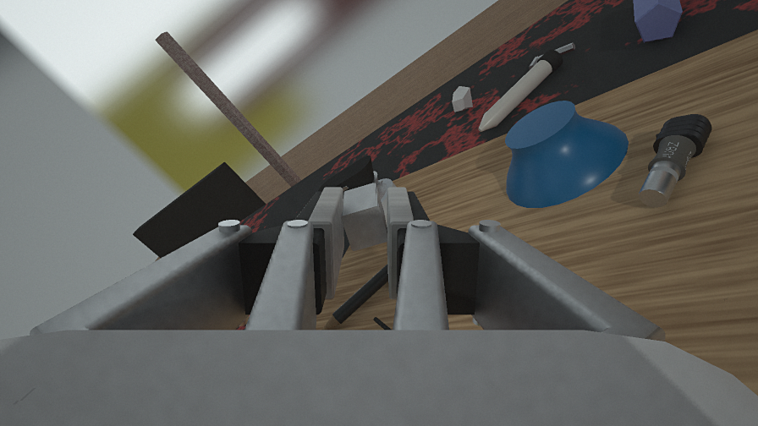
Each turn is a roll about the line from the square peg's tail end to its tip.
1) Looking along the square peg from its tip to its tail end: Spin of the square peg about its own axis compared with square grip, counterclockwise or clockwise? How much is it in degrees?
16° clockwise
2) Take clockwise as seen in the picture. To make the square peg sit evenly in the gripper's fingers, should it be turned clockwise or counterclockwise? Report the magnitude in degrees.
16° clockwise
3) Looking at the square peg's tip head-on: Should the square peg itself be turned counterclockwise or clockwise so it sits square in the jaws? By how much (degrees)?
16° counterclockwise
